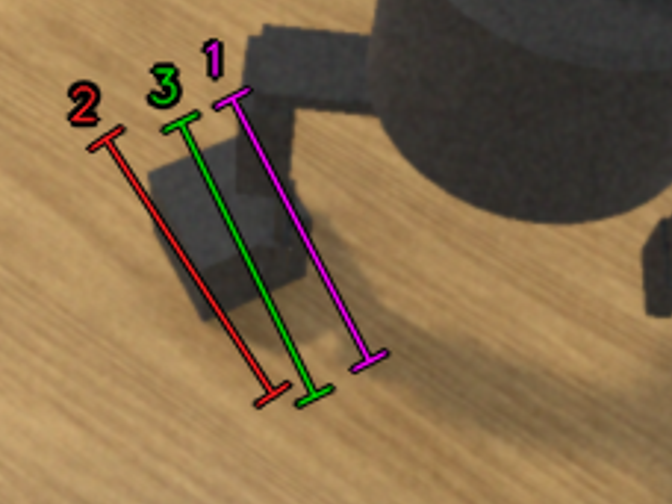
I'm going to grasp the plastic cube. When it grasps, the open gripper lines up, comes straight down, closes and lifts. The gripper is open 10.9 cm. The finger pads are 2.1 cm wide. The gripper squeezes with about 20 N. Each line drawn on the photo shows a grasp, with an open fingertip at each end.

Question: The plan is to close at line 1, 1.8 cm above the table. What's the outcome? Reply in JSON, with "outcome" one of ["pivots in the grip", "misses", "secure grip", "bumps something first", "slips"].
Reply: {"outcome": "secure grip"}
